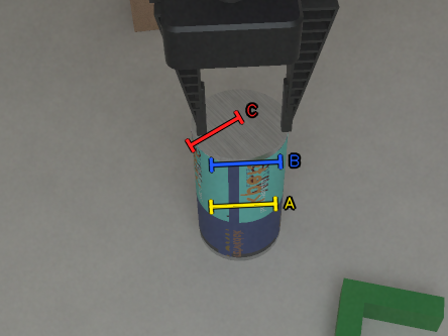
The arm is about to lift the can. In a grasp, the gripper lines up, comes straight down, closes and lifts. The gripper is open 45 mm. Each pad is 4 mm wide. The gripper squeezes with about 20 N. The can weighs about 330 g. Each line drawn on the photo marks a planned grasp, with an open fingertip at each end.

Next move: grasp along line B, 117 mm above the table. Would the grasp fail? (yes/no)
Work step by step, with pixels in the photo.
Open fingertips: (211, 164) and (280, 161)
Way in: clear.
The fingers overlap it by 5 mm from their tips.
They meet a corner or a slope.
That's too steep for friction to hold.
Answer: yes
